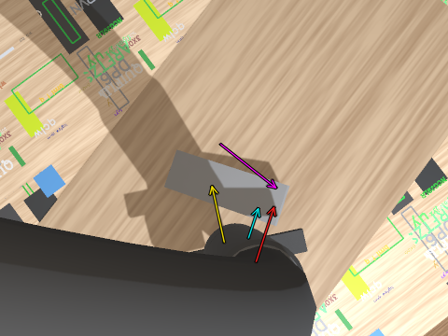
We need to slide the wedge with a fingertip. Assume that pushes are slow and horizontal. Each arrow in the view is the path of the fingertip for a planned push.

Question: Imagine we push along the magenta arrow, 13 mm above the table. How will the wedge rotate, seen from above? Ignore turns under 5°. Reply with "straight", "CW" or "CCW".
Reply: CW

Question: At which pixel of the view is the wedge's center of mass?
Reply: (238, 191)

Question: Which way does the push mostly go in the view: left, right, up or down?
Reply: right

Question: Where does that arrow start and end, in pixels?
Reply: From (220, 144) to (275, 187)
